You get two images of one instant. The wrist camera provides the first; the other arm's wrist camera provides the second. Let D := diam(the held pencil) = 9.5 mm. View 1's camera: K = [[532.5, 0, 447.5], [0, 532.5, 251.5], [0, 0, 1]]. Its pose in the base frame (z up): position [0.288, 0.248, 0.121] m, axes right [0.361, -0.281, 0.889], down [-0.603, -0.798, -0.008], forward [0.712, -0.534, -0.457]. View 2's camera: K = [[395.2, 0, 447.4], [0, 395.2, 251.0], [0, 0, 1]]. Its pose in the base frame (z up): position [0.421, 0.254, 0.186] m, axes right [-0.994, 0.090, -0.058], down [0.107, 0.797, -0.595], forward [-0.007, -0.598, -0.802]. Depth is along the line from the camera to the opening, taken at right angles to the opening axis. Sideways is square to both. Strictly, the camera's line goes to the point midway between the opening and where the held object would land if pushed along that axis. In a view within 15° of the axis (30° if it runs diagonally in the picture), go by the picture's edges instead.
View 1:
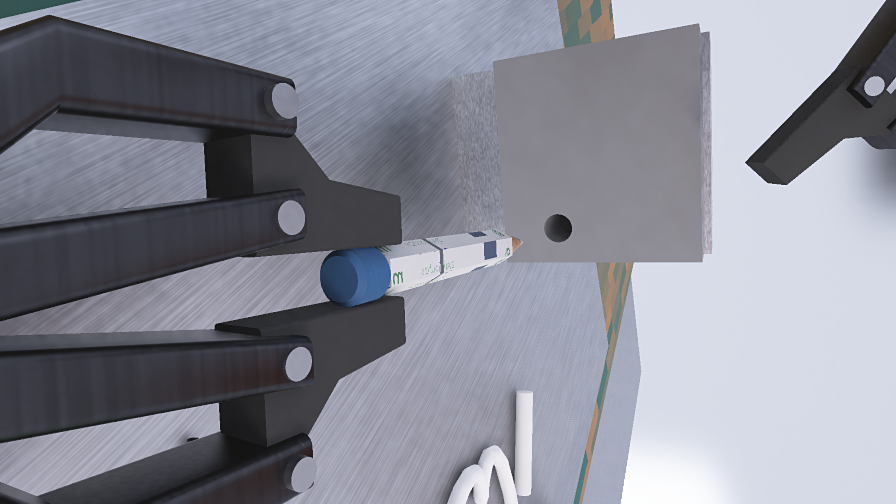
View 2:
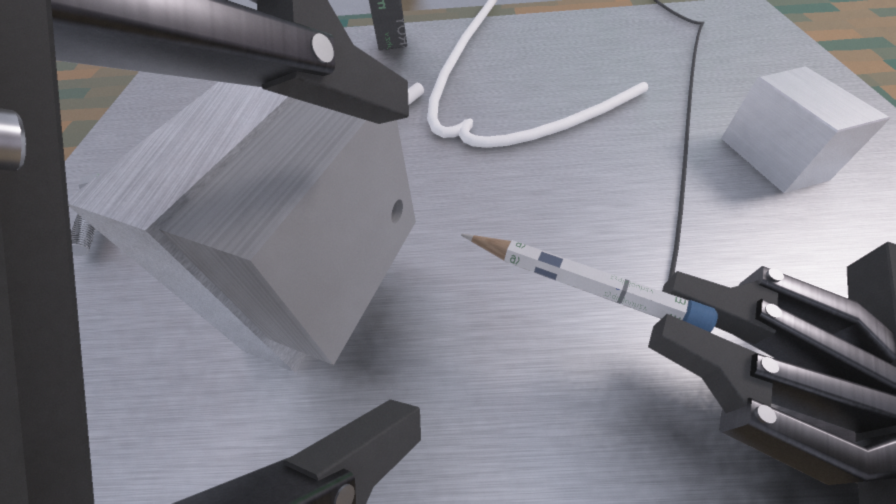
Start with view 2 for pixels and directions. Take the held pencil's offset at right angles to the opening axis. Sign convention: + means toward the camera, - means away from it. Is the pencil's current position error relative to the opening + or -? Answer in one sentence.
The error is -.
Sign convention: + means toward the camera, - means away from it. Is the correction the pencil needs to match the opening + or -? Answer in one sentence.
The correction is +.
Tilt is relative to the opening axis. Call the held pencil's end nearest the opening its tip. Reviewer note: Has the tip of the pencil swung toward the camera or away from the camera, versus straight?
The tip has swung 3.3° away from the camera.
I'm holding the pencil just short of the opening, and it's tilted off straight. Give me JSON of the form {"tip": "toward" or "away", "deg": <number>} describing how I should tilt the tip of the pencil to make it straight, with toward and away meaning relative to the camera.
{"tip": "toward", "deg": 3.3}
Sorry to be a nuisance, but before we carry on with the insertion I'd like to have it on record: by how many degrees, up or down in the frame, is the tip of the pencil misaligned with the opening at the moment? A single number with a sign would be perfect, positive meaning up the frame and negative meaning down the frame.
+4.2°
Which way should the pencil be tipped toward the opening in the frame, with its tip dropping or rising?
dropping
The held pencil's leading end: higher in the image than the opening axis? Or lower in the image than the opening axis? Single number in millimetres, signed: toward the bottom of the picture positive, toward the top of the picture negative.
+2.2
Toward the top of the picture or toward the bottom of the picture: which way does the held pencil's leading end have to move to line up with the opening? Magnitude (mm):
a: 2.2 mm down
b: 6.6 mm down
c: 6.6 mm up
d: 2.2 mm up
d
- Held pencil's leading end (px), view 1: (521, 241)
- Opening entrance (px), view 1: (557, 228)
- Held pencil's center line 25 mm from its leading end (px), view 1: (490, 248)
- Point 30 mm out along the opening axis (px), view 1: (530, 242)
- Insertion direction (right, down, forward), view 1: [0.45, -0.18, 0.88]
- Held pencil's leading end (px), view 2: (461, 234)
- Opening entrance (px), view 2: (397, 211)
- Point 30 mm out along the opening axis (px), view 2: (468, 230)
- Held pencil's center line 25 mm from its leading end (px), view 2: (522, 256)
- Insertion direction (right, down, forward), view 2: [-0.93, -0.26, 0.26]
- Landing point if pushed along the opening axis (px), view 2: (399, 217)
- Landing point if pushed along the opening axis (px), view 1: (547, 229)
